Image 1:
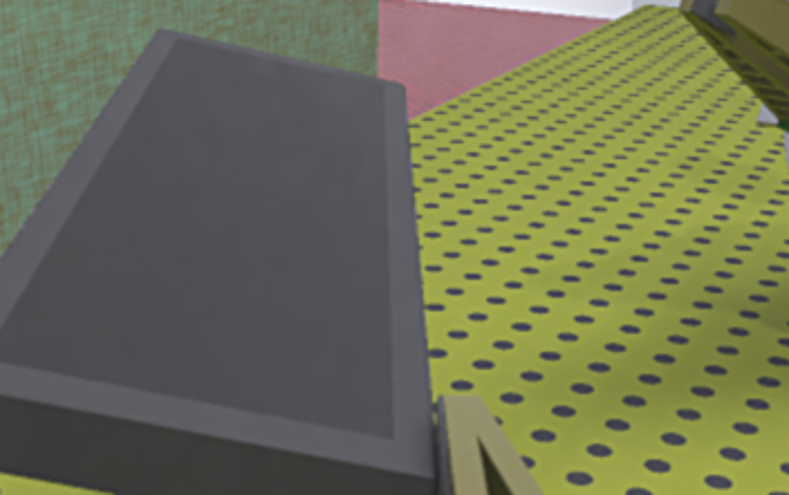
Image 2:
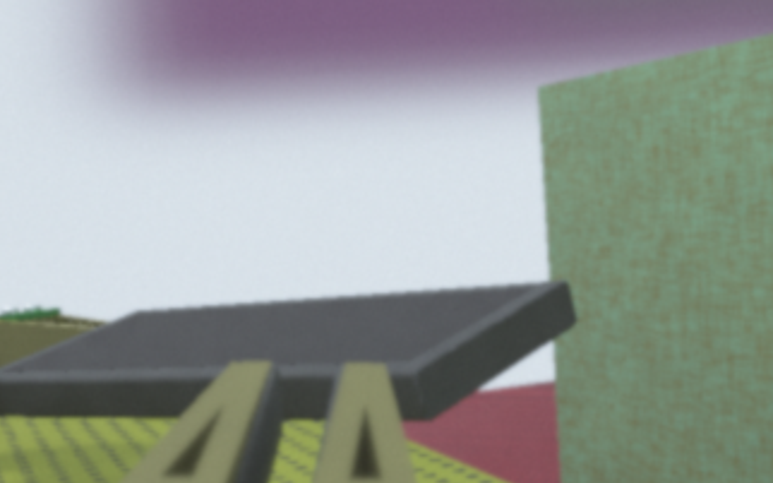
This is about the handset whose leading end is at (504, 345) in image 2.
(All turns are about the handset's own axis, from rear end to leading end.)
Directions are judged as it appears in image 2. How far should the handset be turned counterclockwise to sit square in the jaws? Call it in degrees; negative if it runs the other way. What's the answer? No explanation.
-12
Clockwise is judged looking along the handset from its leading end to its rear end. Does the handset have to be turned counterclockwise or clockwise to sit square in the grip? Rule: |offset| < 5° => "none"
Clockwise
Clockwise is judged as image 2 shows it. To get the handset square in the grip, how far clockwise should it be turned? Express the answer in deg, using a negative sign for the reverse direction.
12
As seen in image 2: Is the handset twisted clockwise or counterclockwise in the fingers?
Counterclockwise
